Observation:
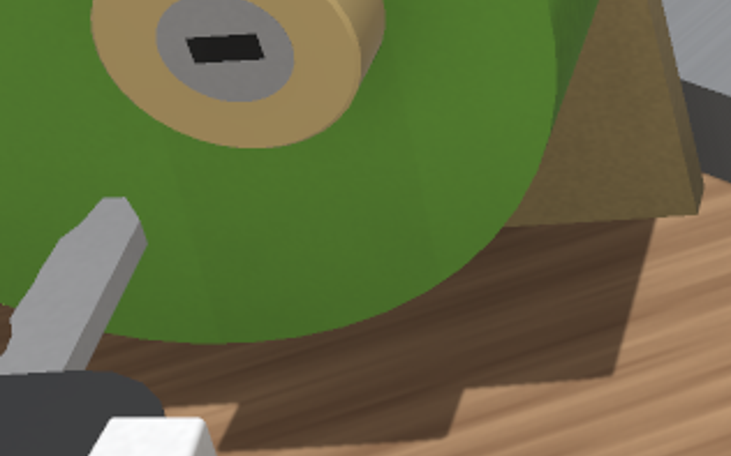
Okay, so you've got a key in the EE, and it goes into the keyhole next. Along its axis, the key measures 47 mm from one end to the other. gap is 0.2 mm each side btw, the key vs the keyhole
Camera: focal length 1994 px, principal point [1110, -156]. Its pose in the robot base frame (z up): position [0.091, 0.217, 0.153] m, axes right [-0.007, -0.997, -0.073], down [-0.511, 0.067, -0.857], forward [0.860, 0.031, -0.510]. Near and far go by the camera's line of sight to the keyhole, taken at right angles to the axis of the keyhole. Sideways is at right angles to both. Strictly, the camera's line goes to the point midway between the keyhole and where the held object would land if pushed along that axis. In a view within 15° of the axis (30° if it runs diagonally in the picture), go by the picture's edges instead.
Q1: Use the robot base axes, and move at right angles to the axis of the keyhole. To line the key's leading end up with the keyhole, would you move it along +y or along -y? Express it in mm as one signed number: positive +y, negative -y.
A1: -2
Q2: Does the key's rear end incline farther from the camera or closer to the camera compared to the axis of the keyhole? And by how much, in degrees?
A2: Closer, 3°
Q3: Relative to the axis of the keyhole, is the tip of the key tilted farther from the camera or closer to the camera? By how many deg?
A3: Farther, 3°
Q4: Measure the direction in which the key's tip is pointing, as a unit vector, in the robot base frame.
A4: [1.00, 0.07, 0.00]
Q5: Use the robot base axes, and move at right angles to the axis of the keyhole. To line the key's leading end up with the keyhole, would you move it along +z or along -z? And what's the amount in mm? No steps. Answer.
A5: +z, 1 mm
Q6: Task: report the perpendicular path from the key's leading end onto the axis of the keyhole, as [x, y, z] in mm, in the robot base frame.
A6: [0.0, -1.9, 1.5]
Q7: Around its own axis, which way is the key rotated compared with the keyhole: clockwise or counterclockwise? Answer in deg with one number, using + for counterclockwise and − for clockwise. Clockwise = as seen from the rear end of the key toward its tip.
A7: -3
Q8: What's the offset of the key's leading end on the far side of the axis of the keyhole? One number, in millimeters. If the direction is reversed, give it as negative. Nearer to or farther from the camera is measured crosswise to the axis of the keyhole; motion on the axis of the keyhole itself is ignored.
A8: 2
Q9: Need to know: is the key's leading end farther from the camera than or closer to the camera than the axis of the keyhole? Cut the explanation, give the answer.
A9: Farther
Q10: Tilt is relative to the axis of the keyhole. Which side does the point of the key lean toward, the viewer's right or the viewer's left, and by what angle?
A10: The viewer's left, 3°
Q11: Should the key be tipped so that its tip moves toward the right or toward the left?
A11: Its tip should move toward the right.
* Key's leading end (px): [117, 209]
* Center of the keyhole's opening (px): [225, 48]
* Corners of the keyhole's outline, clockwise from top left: [184, 37], [256, 33], [265, 59], [194, 63]
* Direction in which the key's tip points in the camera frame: [-0.08, -0.50, 0.86]
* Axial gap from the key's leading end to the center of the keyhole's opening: 20 mm
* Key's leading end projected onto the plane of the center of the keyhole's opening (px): [209, 63]
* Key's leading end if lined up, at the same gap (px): [134, 194]
